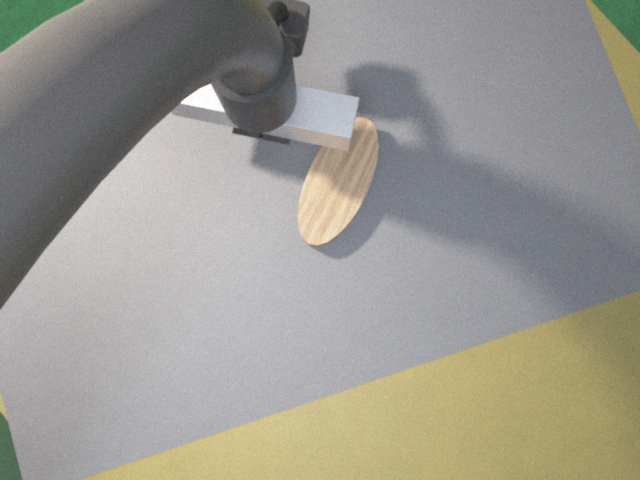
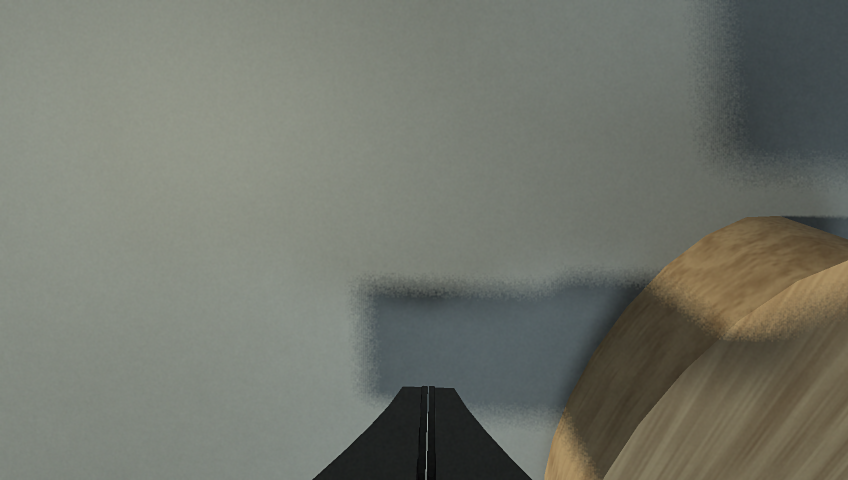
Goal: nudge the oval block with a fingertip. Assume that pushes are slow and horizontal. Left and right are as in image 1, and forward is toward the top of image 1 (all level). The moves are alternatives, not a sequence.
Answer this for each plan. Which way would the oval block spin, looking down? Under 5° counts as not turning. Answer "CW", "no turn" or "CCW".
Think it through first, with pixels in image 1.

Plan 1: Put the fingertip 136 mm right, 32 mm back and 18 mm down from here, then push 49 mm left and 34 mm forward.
Center of mass: [338, 183]
Path: [412, 172] to [361, 138]
Looking along the push, its line passes 51 mm right of the center of mass.
Pushing on the right turns it counterclockwise.
Answer: CCW

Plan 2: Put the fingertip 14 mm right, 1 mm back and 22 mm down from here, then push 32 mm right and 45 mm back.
Center of mass: [338, 183]
Path: [287, 142] to [319, 187]
Looking along the push, its line passes 16 mm right of the center of mass.
Pushing on the right turns it counterclockwise.
Answer: CCW
